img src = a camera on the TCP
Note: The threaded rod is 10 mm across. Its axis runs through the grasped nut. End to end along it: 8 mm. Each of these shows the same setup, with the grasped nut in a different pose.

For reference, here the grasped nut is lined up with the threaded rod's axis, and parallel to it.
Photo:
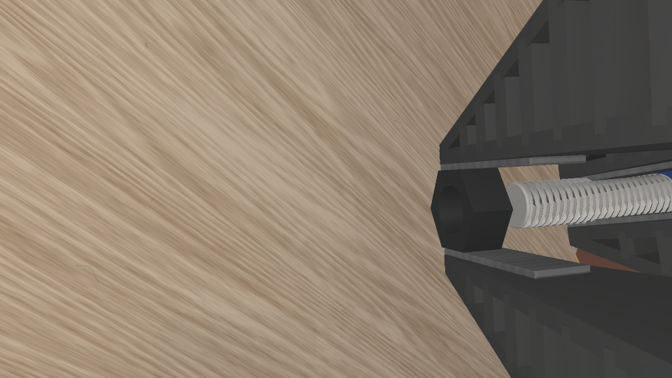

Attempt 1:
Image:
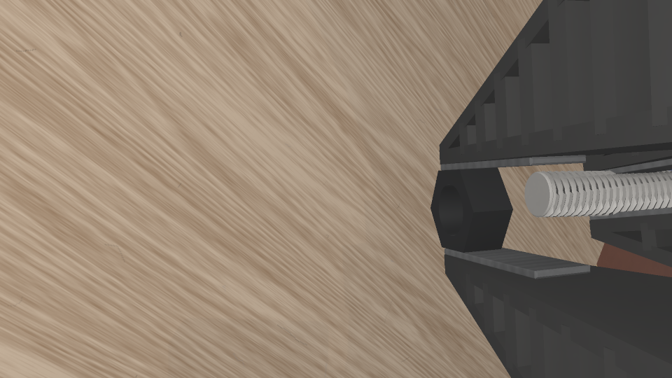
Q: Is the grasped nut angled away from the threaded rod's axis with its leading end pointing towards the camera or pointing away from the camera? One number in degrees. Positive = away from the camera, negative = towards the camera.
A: +2.0
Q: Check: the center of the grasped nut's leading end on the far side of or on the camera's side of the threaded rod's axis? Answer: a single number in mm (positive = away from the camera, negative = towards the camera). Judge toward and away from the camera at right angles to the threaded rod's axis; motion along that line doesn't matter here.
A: -0.6
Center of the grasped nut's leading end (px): (488, 207)
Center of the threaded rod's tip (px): (536, 194)

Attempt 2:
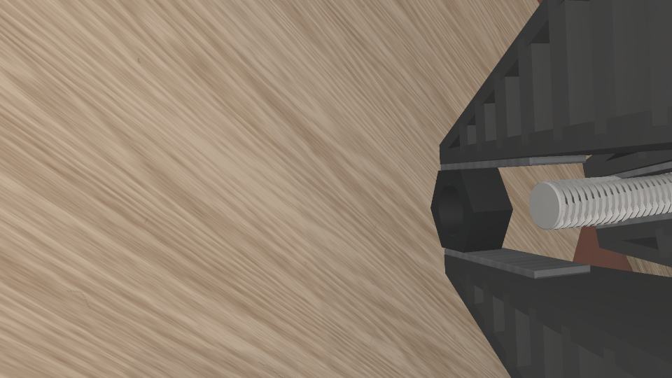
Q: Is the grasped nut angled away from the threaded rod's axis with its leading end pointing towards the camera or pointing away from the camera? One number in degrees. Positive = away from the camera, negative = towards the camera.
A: -2.2
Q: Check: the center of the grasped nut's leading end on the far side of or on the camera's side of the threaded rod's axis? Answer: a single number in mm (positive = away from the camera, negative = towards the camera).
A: +6.4
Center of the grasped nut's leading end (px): (488, 207)
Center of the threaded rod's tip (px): (543, 205)

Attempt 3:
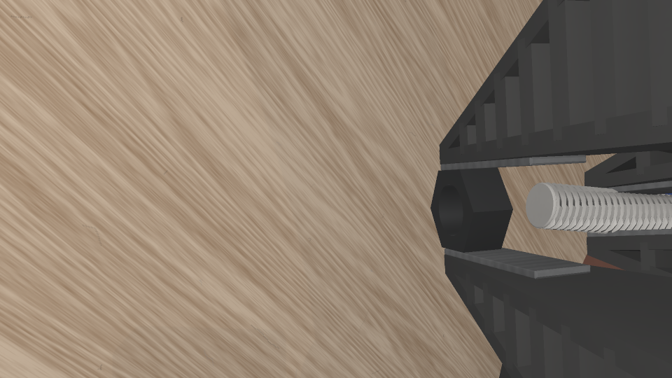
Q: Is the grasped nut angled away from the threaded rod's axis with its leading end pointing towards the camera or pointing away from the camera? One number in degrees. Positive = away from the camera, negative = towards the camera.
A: -0.3
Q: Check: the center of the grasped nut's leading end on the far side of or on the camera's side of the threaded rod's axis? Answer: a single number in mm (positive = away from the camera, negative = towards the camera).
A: +0.9
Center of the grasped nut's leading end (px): (488, 207)
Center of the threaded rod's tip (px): (539, 205)

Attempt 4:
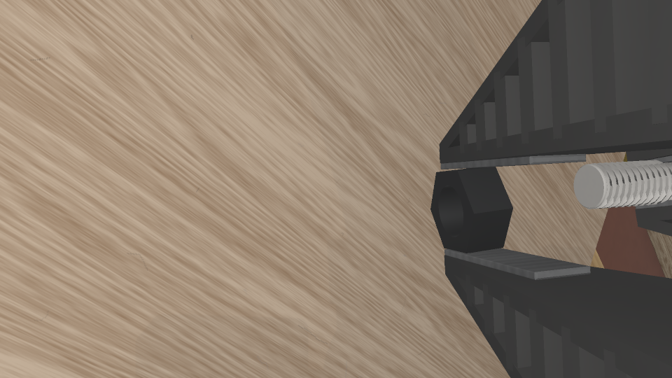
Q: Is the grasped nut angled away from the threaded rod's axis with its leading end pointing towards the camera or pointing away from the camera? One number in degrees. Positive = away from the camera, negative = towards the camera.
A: 0.0
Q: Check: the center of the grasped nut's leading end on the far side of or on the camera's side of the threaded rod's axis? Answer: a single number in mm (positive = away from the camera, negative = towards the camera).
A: +1.6
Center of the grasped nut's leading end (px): (488, 206)
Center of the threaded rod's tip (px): (588, 186)
